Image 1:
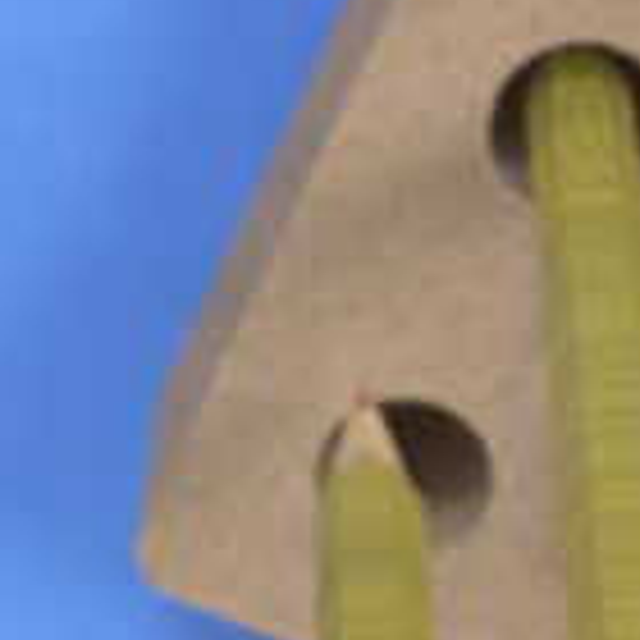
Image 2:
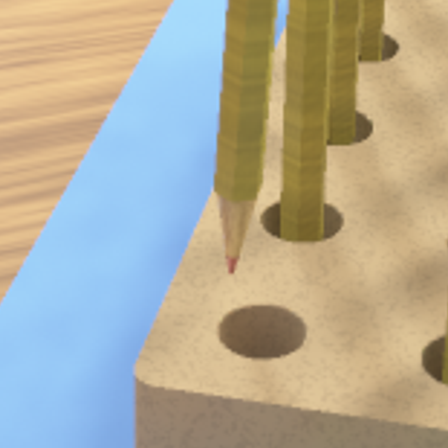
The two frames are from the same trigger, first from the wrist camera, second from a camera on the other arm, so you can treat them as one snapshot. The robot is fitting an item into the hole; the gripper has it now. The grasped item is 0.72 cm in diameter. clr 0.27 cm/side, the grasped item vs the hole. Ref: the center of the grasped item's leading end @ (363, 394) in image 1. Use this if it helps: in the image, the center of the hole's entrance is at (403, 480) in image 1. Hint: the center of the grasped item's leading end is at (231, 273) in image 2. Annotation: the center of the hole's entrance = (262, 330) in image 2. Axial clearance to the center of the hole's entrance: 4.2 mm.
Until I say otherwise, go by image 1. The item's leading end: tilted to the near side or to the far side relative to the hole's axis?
near side
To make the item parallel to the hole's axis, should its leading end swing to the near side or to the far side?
far side
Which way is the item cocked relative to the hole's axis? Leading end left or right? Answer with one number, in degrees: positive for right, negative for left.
-2.2
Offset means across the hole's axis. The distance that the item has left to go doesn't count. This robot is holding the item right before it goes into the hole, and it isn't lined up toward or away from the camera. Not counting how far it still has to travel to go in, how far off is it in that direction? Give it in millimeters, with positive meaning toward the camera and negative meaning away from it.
+8.7 mm
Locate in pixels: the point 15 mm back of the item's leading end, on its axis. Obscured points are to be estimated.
(368, 506)
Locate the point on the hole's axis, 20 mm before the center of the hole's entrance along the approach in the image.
(402, 618)
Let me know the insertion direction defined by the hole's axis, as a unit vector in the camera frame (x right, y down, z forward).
[0.00, -0.39, 0.92]
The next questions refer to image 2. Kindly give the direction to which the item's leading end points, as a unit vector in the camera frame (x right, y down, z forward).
[-0.09, 0.84, 0.53]
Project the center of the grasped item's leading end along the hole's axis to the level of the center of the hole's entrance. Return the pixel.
(230, 297)
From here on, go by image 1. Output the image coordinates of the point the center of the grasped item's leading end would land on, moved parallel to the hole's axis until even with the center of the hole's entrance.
(364, 368)
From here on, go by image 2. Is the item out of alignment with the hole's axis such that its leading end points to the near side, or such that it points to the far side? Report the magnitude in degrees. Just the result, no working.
2.9 deg to the far side
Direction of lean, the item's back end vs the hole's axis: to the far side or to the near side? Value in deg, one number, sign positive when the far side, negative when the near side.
-2.9
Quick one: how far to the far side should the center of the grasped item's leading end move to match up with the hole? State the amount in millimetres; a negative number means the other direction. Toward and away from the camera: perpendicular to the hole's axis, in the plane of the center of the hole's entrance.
-7.9
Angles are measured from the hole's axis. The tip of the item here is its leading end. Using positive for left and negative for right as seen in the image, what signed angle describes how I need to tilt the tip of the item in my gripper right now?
-2.8°
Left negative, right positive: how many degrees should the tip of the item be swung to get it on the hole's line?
2.8°
